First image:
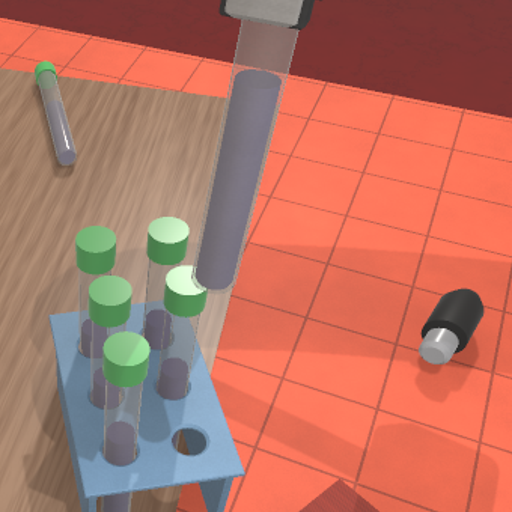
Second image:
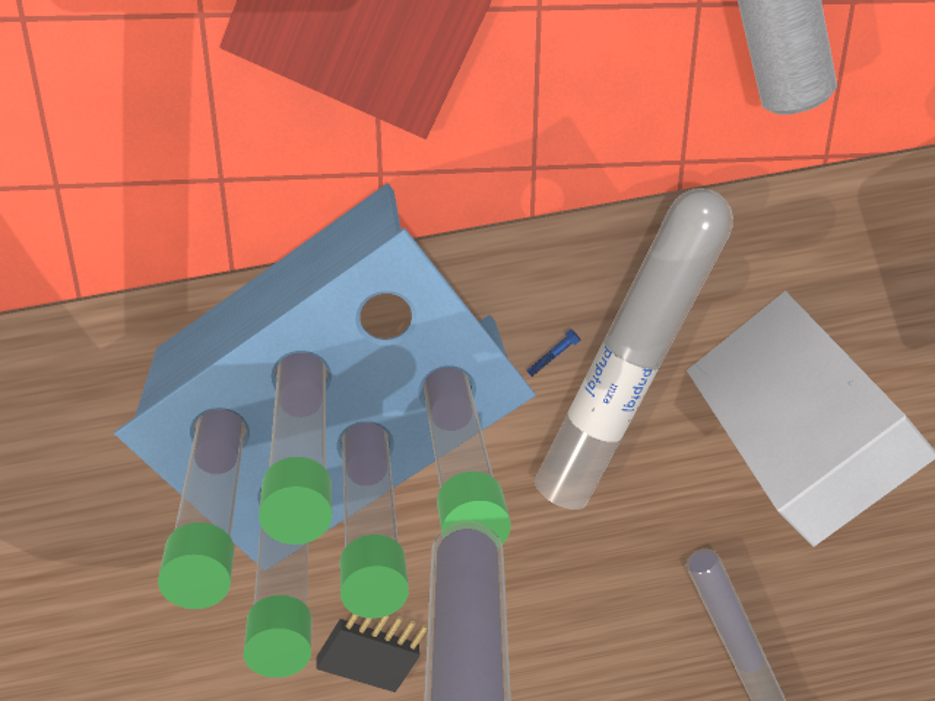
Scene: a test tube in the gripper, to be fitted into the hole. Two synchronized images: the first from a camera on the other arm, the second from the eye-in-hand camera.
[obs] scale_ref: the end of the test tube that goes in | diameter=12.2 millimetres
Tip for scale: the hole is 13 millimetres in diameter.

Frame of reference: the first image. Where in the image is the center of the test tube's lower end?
(212, 281)

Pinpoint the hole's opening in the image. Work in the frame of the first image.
(189, 440)

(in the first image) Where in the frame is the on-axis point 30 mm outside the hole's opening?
(198, 390)

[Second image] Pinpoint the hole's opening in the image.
(386, 318)

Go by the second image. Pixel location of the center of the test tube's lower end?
(467, 547)

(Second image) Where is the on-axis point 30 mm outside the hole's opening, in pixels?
(393, 378)

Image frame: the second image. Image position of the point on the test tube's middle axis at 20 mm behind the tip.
(467, 631)

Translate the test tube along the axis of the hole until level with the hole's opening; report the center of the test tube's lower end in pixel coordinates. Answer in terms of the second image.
(422, 317)

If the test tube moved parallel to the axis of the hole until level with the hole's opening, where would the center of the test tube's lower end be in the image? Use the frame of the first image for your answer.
(180, 458)

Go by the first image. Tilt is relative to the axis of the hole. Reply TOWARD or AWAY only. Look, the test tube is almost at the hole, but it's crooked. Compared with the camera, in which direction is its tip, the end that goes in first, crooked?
TOWARD

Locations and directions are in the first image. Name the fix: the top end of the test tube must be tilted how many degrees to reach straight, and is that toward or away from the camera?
7 degrees toward the camera

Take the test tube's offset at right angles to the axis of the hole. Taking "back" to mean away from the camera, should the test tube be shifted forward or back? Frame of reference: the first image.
back

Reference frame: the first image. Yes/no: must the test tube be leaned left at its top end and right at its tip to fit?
yes

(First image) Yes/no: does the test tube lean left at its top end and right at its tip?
no
